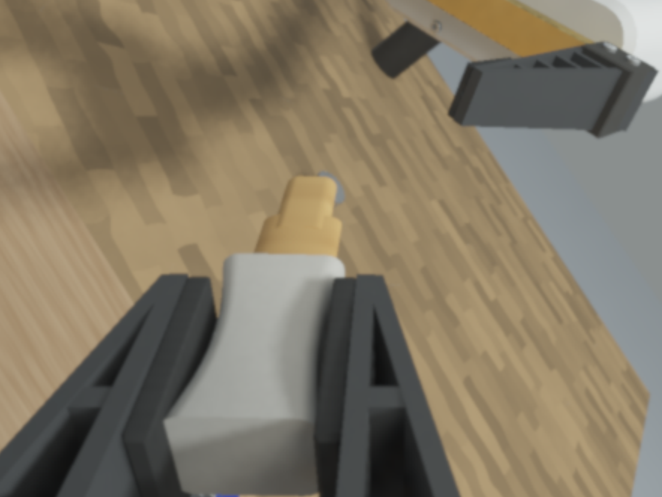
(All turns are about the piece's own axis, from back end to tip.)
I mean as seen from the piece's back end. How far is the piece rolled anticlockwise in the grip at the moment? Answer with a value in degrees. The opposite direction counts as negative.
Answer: 0
